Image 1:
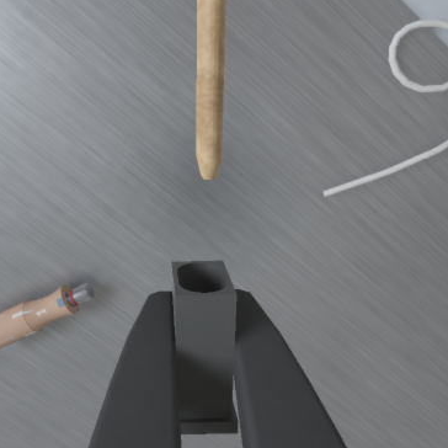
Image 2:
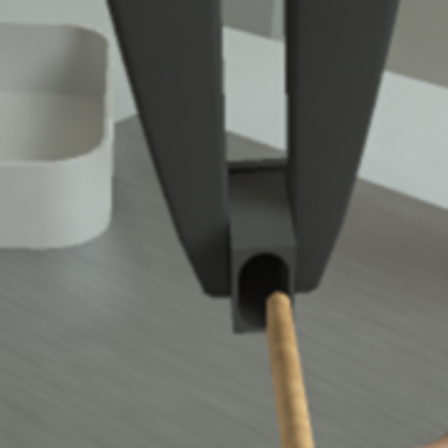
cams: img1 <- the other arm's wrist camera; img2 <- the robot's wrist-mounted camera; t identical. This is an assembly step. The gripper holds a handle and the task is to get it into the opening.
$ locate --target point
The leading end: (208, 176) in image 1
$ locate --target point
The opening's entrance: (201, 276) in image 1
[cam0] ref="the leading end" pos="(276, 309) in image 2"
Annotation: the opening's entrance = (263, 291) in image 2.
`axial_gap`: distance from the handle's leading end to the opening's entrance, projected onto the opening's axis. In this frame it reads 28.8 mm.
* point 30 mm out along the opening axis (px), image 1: (202, 160)
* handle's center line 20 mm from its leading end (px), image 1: (209, 75)
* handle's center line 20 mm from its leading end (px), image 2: (284, 367)
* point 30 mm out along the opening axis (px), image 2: (273, 368)
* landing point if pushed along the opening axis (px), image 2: (265, 237)
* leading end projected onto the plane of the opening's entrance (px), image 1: (206, 299)

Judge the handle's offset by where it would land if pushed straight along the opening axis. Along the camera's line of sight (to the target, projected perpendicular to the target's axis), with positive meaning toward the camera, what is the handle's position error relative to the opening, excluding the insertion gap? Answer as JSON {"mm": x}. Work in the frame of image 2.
{"mm": 13.2}

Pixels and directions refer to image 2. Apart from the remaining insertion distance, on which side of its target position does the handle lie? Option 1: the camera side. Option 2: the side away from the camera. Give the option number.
1

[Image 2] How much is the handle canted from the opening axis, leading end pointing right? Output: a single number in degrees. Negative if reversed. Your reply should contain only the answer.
0
